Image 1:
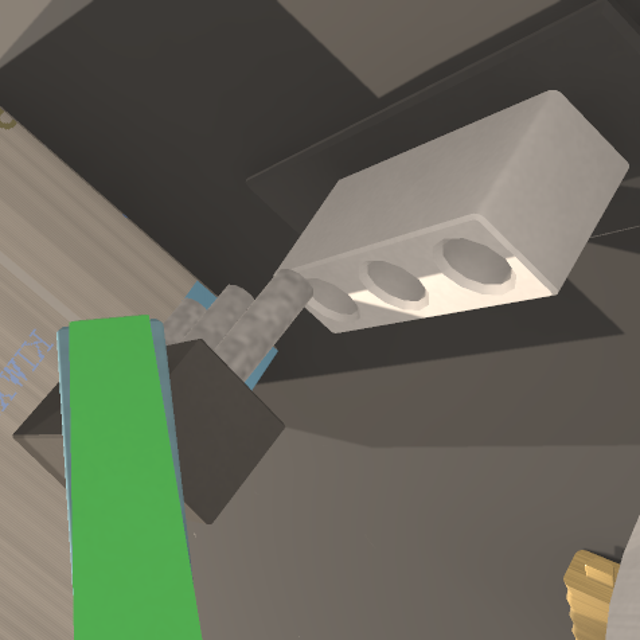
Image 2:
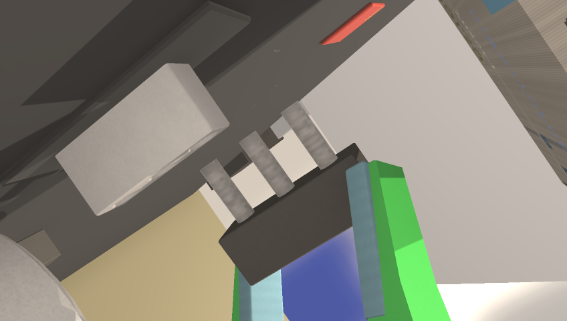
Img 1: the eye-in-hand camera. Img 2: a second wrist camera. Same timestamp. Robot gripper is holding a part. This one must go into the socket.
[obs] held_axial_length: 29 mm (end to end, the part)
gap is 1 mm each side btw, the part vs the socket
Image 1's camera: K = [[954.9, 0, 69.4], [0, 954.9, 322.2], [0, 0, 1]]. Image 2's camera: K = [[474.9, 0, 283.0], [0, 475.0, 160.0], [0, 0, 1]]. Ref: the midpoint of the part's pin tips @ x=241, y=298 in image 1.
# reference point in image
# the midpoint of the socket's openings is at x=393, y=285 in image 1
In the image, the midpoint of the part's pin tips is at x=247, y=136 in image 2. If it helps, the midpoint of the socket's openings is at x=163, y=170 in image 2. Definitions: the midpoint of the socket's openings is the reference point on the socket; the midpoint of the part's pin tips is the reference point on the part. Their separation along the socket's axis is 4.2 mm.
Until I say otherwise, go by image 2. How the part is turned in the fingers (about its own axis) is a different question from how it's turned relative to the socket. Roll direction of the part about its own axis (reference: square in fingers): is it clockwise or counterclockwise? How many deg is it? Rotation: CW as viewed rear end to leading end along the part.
clockwise, 29.6°
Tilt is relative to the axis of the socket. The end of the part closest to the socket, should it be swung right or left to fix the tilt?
It should be swung right.
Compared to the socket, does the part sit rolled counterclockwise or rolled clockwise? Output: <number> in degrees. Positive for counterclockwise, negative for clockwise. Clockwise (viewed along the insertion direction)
-0.4
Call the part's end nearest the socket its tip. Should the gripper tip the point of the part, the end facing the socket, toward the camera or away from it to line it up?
Away from it
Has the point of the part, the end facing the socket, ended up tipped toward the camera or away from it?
Toward the camera
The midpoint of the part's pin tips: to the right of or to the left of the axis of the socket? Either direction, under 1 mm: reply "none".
right
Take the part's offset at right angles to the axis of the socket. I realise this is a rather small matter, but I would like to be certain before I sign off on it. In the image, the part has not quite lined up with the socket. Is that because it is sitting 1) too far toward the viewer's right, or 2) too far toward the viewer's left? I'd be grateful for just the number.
1
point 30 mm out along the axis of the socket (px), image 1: x=248, y=513
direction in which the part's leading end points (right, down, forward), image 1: [0.63, -0.71, 0.31]
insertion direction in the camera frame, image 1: [0.58, -0.76, 0.29]
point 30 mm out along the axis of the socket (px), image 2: x=238, y=279
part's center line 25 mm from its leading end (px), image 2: x=309, y=223
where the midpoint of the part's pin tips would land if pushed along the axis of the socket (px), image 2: x=236, y=121
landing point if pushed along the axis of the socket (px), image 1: x=259, y=273
